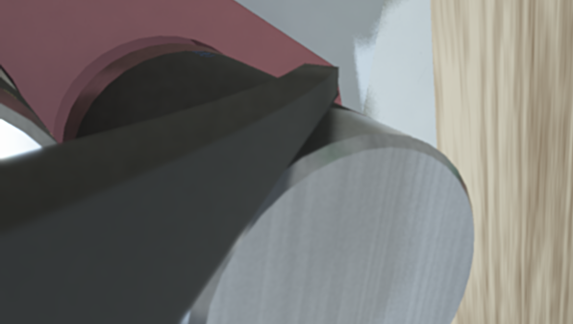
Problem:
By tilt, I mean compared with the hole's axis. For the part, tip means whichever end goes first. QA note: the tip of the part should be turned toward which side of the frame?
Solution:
Left
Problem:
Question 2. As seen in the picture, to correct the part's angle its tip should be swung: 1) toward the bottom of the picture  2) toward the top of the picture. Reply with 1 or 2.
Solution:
2
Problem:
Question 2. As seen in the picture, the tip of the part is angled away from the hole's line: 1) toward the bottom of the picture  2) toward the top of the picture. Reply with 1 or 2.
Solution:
1
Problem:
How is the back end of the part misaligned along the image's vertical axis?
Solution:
Tilted up
